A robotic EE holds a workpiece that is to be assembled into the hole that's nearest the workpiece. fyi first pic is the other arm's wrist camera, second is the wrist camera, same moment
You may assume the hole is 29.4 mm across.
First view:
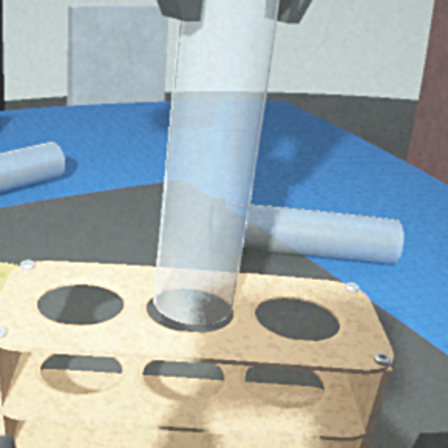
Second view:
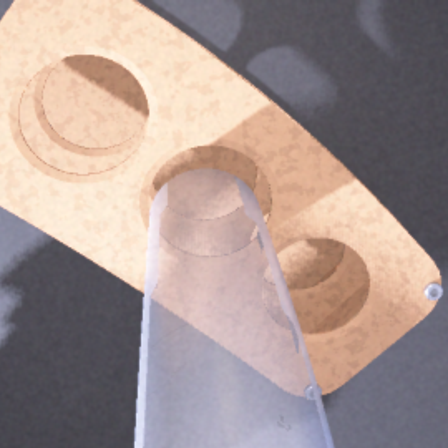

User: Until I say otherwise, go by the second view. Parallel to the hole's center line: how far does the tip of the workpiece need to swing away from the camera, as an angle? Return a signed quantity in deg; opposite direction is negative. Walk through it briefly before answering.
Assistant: Tip at (205, 217)
50 mm back along its center line: (220, 336)
If it were straight, that would be at (220, 323)
The difference has a component of 12.7 px further from the camera
At about 5.16 px/mm, that's 12.7 / 5.16 = 2.5 mm
Its back end leans asin(2.5 / 50) = 3° that way, so its tip points nearer to the camera
Final answer: 3
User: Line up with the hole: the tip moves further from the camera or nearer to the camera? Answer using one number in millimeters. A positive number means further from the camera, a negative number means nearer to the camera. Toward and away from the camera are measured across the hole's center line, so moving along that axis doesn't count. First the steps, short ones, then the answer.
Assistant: The second view: tip at (205, 217), hole at (210, 204)
The first view: tip at (192, 305), hole at (190, 307)
Let g be the gap along the axis, d the offset away from the second view's camera, and s the offset to the right in the second view
s ≈ -1.8 mm
In the second view it looks 3.0 mm out along the axis: 0.33 g + 0.94 d + 0.02 s = 3.0
In the first view it looks 0.8 mm out along the axis: 0.87 g - 0.31 d + 0.39 s = 0.8
Solving: g = 2.6 mm, d = 2.3 mm
Final answer: -2.3
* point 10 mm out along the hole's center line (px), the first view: (192, 280)
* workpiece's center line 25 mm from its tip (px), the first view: (201, 236)
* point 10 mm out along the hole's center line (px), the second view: (213, 218)
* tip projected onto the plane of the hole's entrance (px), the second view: (204, 214)
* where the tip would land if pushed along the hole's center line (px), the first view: (192, 311)
